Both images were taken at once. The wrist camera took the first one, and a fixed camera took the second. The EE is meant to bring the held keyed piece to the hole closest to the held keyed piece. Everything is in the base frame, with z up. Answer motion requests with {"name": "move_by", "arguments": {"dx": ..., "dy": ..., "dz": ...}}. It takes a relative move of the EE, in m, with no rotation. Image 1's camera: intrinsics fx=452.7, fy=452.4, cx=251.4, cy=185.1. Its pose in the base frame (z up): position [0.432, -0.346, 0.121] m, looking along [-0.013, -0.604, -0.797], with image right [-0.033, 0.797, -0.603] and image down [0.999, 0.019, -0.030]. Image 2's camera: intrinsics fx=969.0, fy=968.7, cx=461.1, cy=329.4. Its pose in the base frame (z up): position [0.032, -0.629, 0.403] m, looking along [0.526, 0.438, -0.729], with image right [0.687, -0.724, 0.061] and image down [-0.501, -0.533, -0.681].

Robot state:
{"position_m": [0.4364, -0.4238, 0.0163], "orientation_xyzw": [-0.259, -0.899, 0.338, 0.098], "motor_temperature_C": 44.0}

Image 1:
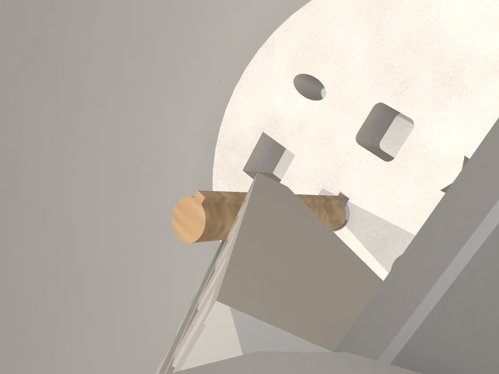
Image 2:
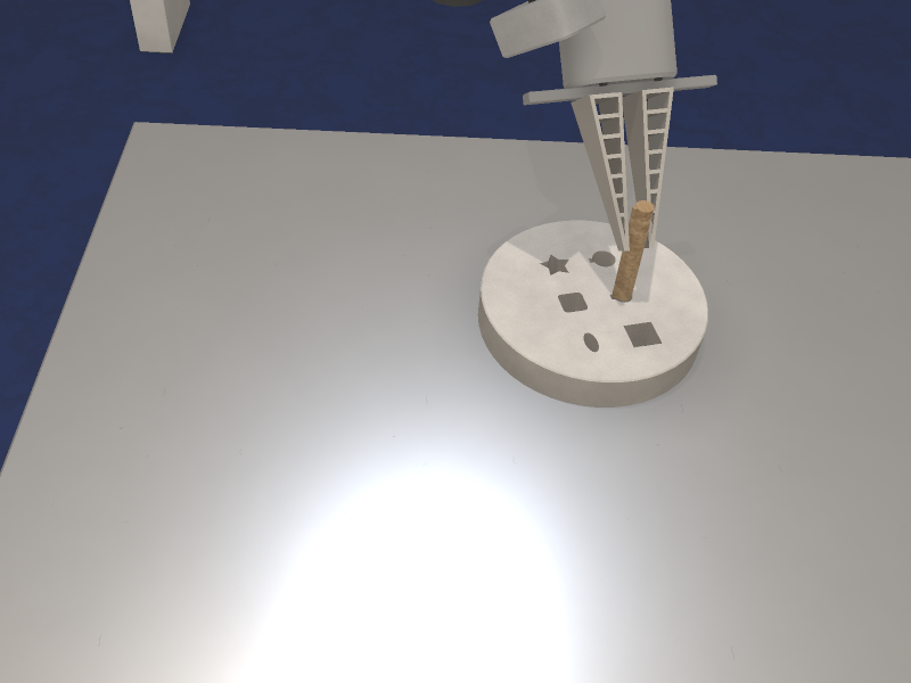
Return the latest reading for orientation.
[-0.259, -0.899, 0.338, 0.098]
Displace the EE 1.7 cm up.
{"name": "move_by", "arguments": {"dx": 0.0000, "dy": 0.0000, "dz": 0.0170}}
